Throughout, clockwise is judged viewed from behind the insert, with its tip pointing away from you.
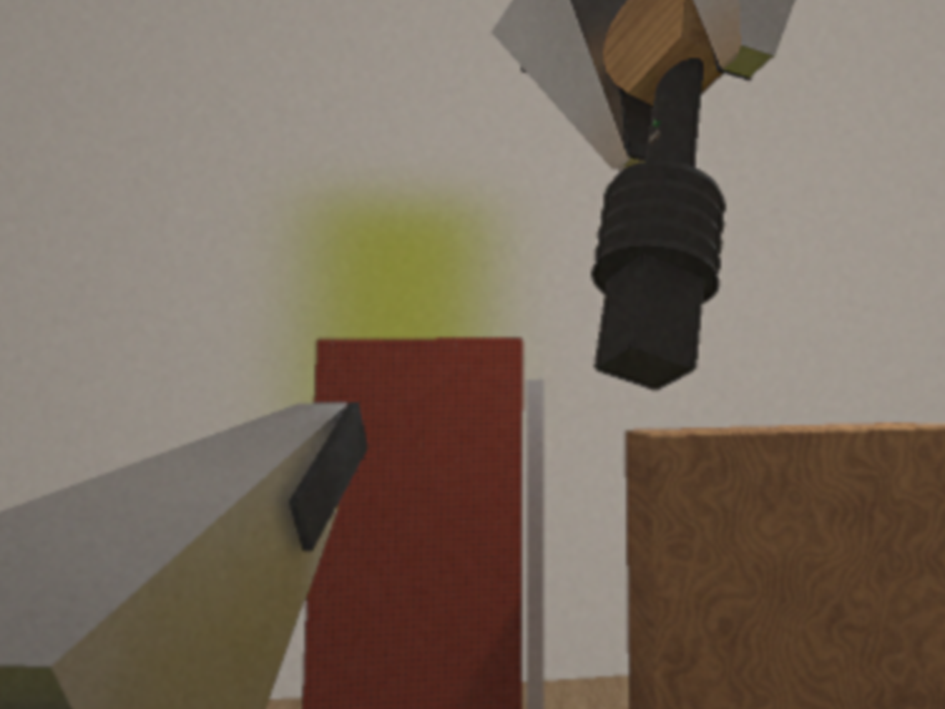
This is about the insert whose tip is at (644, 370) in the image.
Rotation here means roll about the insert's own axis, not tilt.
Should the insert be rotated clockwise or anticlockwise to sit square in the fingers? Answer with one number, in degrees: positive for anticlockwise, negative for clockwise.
0
